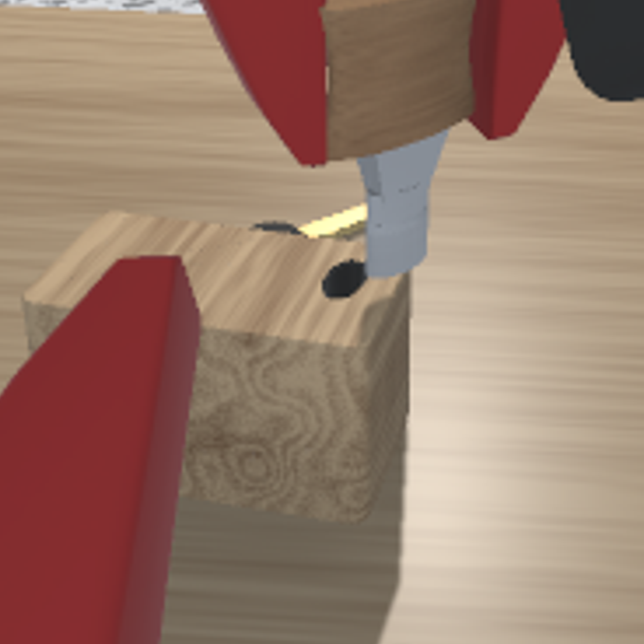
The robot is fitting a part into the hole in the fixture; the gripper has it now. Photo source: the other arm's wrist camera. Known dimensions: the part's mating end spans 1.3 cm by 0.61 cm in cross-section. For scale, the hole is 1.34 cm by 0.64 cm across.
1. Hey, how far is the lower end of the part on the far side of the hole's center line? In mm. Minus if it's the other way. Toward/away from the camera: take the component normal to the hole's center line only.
-2.6

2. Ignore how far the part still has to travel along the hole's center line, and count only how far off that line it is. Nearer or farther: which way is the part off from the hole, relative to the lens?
Nearer

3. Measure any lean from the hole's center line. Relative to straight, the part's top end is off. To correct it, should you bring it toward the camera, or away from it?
away

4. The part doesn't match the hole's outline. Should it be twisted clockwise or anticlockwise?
anticlockwise

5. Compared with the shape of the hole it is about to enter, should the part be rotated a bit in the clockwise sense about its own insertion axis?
No

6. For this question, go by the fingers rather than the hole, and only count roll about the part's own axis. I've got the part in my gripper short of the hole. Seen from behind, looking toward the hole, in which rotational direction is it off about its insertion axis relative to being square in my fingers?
Counter-clockwise

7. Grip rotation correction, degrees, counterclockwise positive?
-16°
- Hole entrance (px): [345, 279]
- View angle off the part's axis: 55 degrees
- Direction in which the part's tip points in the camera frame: [-0.05, 0.83, 0.55]

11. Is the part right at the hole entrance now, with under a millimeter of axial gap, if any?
No
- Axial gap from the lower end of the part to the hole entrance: 4.6 mm
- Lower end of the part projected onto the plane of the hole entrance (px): [395, 286]
